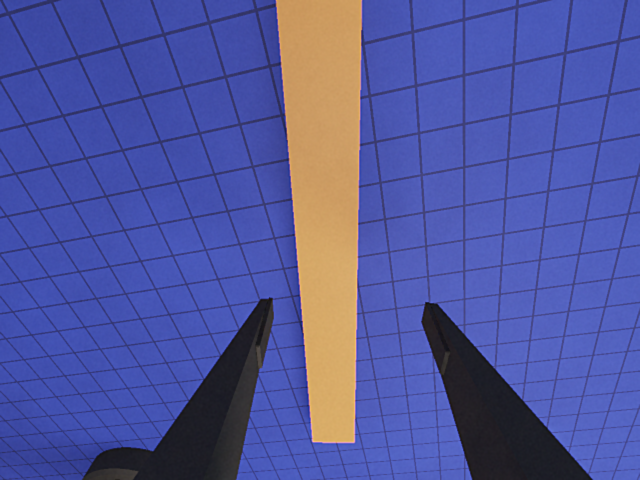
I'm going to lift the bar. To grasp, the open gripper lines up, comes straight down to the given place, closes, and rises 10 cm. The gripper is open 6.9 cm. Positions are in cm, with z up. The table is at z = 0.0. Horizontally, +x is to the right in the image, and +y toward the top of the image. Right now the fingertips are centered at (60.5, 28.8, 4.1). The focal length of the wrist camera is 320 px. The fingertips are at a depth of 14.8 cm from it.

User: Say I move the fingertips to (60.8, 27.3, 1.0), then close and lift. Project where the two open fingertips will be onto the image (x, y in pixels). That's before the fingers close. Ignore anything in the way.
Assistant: (289, 292) and (411, 295)

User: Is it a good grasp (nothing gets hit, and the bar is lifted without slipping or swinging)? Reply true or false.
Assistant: true

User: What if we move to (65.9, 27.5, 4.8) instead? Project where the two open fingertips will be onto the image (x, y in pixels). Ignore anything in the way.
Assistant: (390, 343) and (543, 348)

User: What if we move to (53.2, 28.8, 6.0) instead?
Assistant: (94, 332) and (257, 337)
